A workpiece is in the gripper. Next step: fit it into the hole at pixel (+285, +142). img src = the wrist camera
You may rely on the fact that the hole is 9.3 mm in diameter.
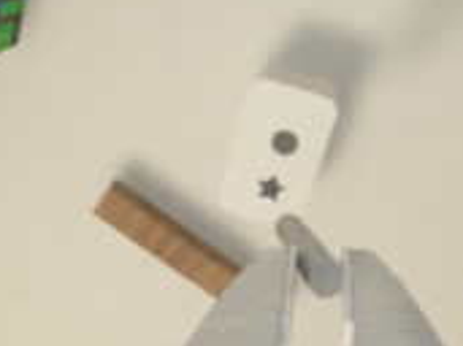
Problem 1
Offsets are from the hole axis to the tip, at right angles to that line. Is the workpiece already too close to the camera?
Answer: No
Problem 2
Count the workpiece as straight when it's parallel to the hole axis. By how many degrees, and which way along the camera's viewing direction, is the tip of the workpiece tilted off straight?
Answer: 15° away from the camera
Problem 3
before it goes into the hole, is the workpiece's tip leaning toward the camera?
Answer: no
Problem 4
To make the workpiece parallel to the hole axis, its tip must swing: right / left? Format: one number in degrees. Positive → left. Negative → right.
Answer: -11
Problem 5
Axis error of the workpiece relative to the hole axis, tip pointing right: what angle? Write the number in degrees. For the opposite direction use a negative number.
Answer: -11
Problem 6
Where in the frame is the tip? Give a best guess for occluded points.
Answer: (288, 227)
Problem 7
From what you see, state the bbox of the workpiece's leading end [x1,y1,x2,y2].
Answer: [274, 213, 303, 241]
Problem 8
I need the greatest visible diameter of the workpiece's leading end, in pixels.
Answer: 29 px
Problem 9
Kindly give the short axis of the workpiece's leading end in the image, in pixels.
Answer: 28 px
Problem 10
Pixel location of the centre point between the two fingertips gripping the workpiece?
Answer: (319, 258)
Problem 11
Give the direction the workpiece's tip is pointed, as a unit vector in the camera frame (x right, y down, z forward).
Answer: [-0.17, -0.29, 0.94]
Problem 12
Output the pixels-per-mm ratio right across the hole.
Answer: 2.9
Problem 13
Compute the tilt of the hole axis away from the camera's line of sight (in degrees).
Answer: 19°
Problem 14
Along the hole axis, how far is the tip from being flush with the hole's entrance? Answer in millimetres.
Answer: Unclear at this size: roughly 26 to 47 mm. A closer look would help.
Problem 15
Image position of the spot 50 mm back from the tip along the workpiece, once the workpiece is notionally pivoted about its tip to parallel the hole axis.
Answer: (277, 325)
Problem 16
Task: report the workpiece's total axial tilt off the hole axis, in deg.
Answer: 19°
